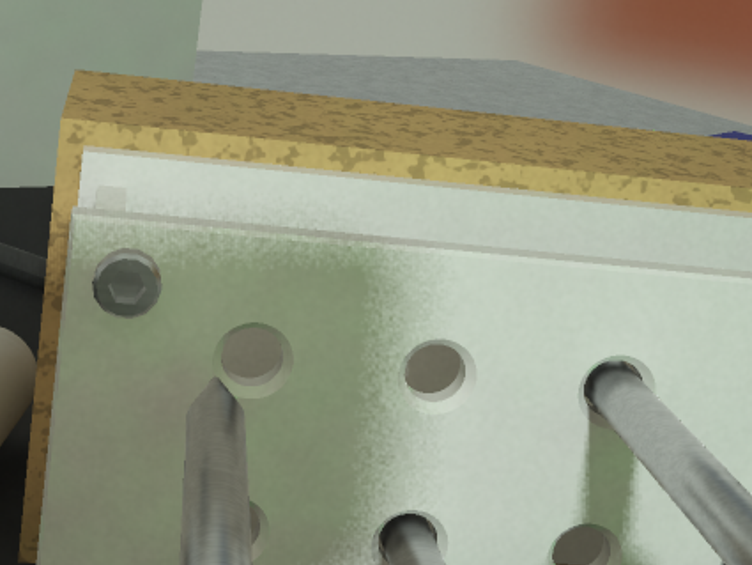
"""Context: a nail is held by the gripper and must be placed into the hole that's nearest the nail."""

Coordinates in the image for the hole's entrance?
(253, 361)
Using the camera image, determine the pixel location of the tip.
(215, 380)
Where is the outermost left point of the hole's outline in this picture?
(222, 367)
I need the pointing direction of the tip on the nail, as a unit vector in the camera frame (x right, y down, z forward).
[0.00, -0.21, 0.98]
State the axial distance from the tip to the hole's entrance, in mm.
1.7
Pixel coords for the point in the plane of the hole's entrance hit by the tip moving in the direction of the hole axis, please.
(214, 372)
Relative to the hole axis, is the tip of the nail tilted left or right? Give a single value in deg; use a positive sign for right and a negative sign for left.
4
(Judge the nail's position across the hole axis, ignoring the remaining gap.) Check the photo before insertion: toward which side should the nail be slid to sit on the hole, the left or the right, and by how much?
The right, 3.6 mm
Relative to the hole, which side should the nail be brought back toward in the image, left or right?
Right
